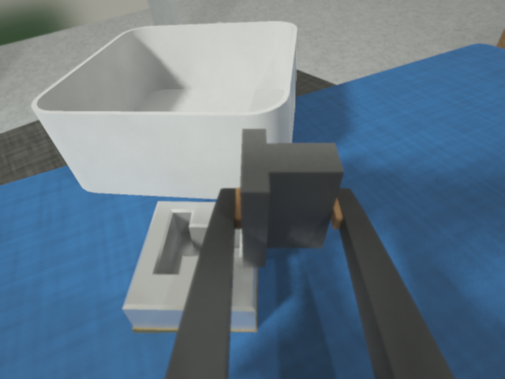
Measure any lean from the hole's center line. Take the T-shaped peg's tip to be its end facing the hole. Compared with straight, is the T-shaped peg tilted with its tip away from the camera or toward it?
It's tilted with its tip away from the camera.
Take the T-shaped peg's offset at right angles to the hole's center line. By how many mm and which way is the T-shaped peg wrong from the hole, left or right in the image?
33 mm right
